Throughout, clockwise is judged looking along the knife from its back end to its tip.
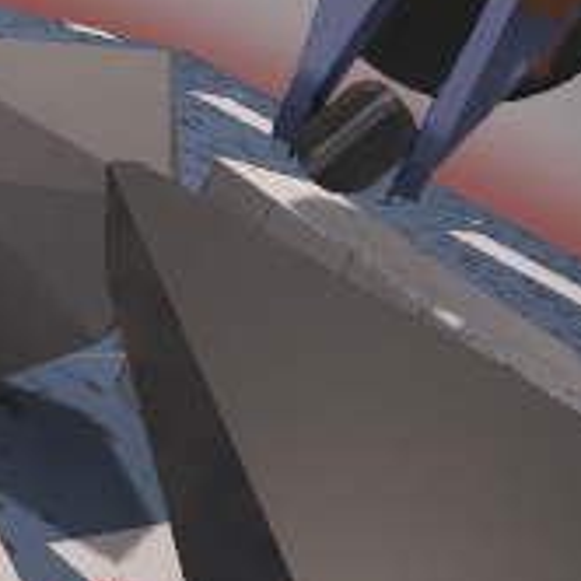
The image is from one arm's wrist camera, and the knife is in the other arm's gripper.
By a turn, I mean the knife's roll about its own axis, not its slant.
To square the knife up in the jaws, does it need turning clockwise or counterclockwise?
Clockwise
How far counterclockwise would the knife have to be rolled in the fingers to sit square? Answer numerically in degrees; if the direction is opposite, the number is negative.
-24.9
